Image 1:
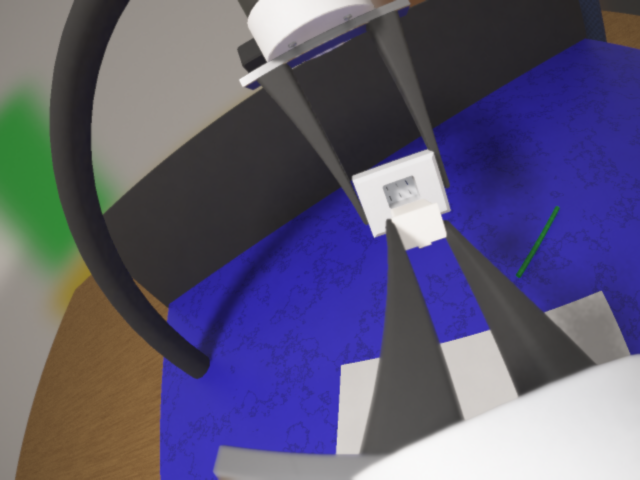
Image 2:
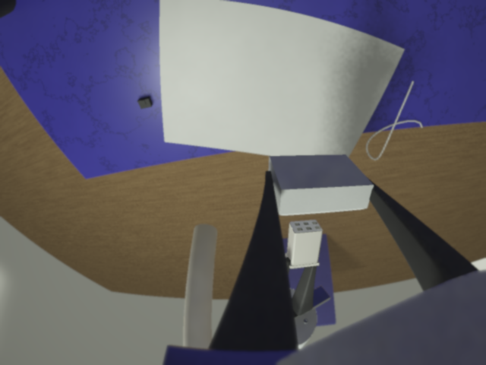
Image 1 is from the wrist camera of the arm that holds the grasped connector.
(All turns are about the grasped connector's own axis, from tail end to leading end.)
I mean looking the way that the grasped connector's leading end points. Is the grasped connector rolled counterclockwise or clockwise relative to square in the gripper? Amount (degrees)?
counterclockwise, 21°

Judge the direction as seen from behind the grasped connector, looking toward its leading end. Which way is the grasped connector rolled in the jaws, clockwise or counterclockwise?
counterclockwise

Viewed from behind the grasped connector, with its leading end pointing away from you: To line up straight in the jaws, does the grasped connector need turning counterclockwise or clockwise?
clockwise
